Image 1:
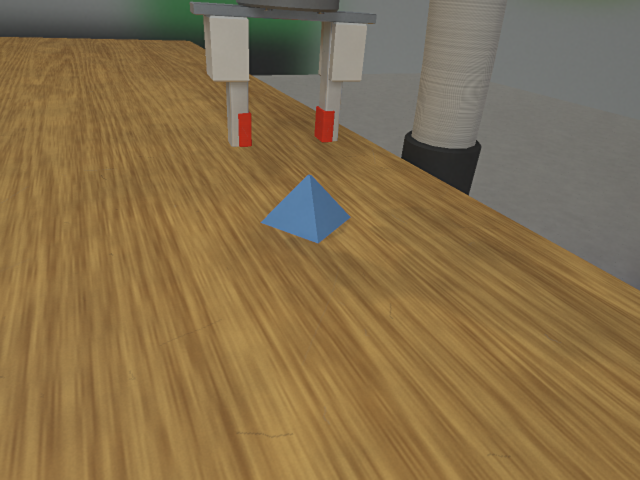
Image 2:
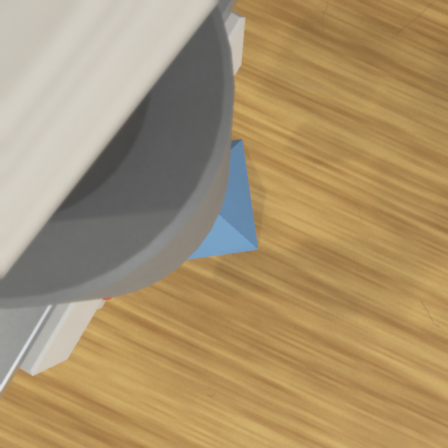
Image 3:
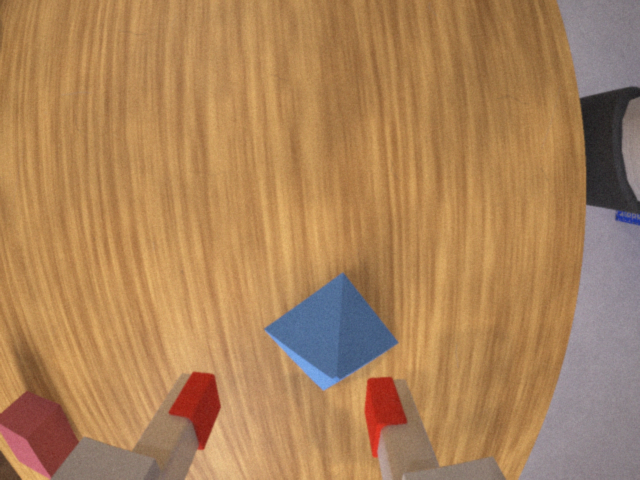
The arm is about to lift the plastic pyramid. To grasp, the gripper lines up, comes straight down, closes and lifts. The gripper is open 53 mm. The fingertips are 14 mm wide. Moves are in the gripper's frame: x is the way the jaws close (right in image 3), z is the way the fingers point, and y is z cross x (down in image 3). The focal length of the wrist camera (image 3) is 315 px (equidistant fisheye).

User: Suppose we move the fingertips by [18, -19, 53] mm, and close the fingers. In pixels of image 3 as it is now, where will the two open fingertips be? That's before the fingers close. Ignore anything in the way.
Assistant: [279, 293] and [388, 293]

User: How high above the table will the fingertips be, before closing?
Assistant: 10 mm

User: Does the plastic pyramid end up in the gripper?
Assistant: No
